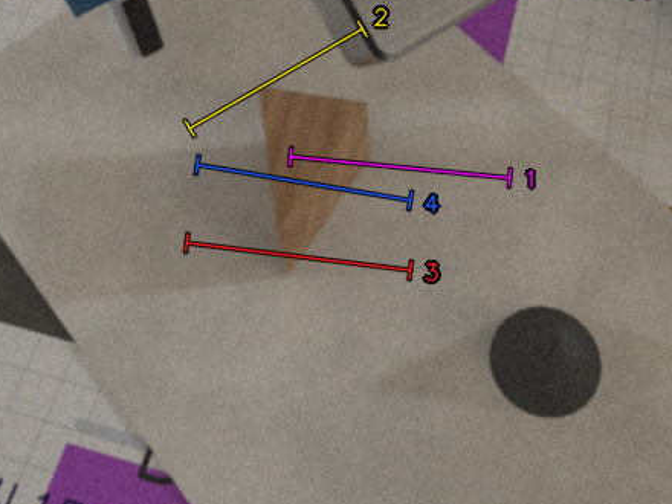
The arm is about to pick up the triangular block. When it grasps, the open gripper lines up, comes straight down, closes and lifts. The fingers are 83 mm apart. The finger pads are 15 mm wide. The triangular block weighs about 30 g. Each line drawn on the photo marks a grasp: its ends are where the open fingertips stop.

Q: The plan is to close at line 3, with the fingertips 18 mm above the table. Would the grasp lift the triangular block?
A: Yes
